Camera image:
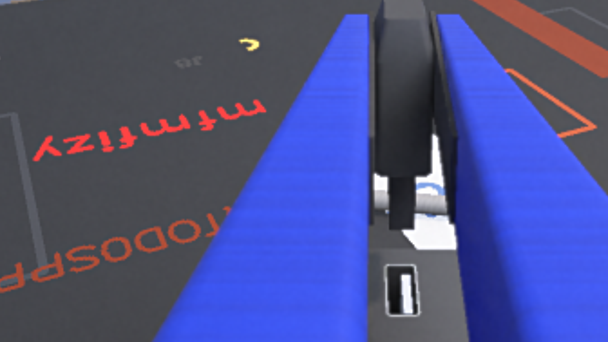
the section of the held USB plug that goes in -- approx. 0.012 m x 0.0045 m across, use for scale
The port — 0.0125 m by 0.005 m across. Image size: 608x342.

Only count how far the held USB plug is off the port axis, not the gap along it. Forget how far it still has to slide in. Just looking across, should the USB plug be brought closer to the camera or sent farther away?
closer
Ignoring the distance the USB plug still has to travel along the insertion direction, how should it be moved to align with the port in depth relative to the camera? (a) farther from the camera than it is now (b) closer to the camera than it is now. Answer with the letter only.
b
